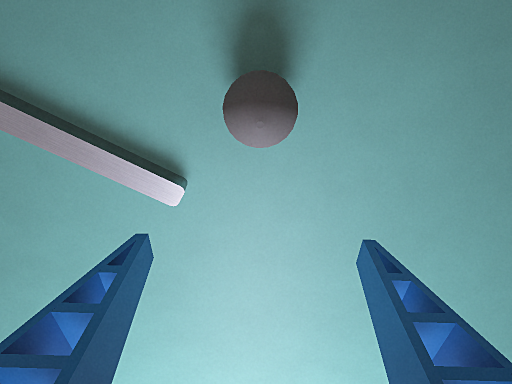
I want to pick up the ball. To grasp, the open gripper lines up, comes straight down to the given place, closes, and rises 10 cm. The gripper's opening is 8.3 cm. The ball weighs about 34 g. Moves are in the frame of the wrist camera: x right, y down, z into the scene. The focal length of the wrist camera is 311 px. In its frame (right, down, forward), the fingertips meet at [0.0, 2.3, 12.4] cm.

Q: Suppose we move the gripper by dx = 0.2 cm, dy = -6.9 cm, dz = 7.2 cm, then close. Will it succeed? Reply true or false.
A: true
